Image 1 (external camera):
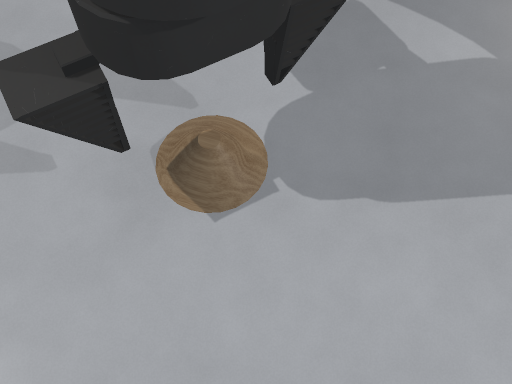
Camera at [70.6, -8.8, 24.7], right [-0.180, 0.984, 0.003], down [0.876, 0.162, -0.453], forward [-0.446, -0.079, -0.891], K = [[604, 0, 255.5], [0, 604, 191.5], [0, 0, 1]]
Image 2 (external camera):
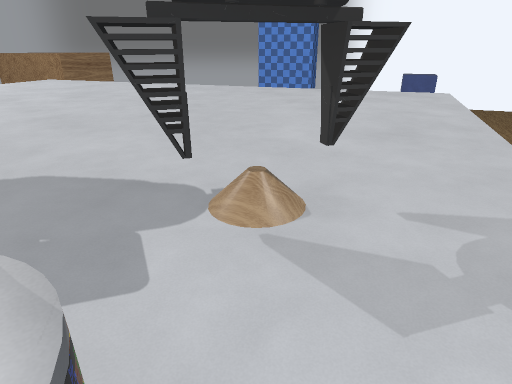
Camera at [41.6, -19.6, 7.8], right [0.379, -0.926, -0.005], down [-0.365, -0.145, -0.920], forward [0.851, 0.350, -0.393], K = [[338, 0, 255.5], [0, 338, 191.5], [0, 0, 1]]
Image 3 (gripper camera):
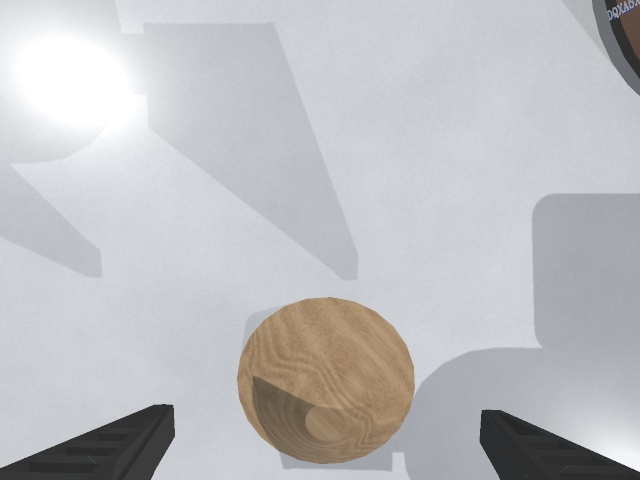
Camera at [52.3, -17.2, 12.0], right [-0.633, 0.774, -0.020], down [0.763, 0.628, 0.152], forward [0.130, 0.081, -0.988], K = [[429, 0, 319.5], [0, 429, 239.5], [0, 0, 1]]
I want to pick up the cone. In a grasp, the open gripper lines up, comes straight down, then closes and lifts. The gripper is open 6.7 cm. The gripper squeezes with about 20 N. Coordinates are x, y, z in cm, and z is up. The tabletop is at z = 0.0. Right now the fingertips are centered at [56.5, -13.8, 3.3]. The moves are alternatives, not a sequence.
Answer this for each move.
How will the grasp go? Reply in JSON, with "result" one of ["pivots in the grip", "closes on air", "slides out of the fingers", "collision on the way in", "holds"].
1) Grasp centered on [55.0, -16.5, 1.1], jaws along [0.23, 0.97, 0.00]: {"result": "collision on the way in"}
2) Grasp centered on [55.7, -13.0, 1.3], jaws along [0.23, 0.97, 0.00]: {"result": "slides out of the fingers"}
